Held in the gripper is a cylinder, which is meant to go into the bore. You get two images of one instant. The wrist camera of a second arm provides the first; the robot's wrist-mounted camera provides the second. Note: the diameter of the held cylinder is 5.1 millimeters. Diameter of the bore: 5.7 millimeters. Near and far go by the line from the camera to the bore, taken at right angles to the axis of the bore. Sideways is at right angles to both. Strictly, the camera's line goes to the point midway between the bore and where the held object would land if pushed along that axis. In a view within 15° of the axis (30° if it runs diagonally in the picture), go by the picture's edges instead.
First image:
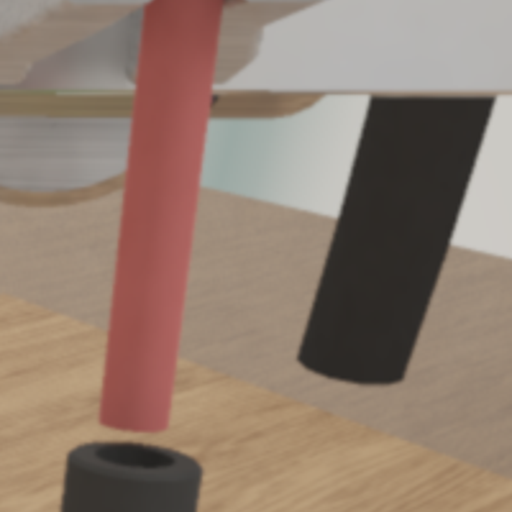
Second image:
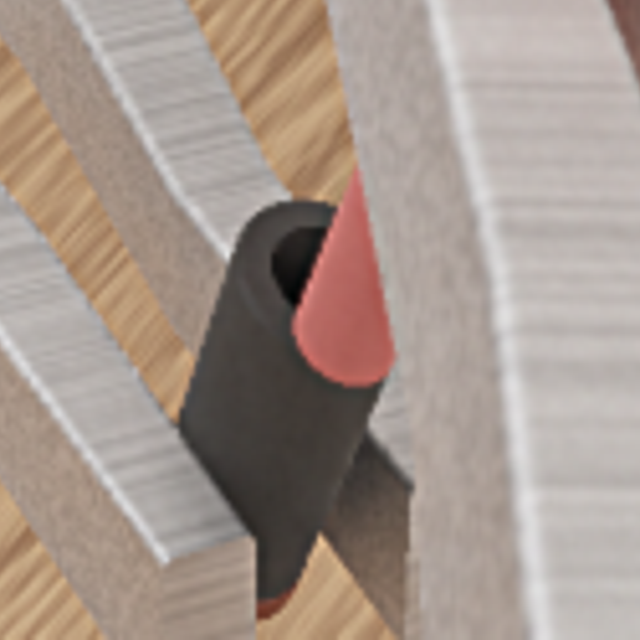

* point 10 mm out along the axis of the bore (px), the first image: [152, 326]
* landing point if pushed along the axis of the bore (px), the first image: [130, 441]
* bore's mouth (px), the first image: [134, 456]
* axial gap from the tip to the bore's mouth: 1.5 mm
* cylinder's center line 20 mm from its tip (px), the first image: [164, 163]
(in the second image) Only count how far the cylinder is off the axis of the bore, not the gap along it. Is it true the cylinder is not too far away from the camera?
Yes
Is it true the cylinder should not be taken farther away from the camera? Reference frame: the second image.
No
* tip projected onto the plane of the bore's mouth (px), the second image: [339, 352]
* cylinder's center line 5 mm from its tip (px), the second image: [368, 284]
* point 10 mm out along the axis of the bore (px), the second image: [366, 165]
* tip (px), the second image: [345, 337]
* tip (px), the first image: [132, 424]
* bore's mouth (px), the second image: [324, 274]
